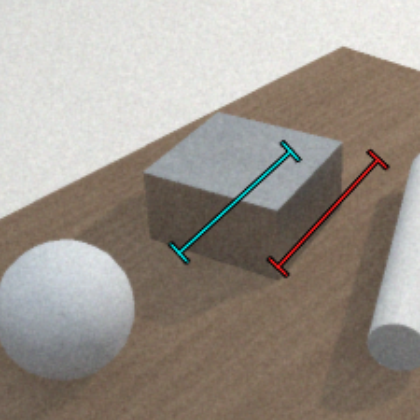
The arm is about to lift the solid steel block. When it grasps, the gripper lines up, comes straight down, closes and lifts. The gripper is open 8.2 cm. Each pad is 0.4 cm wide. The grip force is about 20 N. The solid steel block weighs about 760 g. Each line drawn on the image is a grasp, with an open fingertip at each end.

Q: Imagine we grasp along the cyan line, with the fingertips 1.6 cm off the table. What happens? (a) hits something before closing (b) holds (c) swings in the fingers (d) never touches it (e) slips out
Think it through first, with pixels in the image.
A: Open fingertips: [179, 252] and [290, 151]
Way in: clear.
The fingers overlap it by 1.5 cm from their tips.
Width at the pads: 5.4 cm
Once gripped, the pads press on it head-on.
Weight: about 760 g
Center of mass: [246, 190], 0.1 cm horizontally from the middle of where it's gripped
The pads can hold that.
Answer: b
